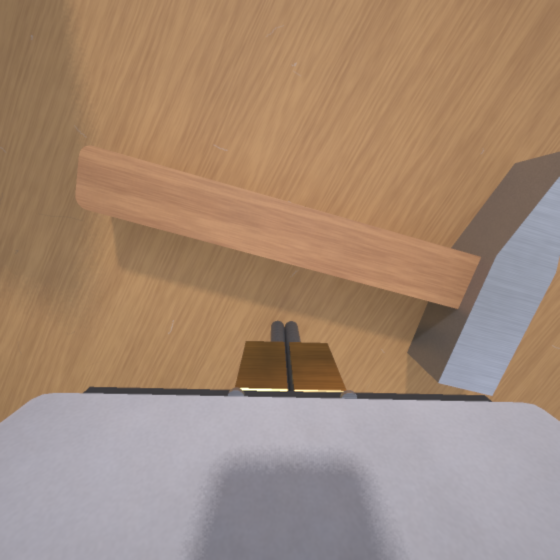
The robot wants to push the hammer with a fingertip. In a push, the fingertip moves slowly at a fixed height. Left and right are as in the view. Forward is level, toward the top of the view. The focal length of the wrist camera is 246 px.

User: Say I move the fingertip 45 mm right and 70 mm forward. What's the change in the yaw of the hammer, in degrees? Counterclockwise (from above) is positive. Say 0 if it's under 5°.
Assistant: -34
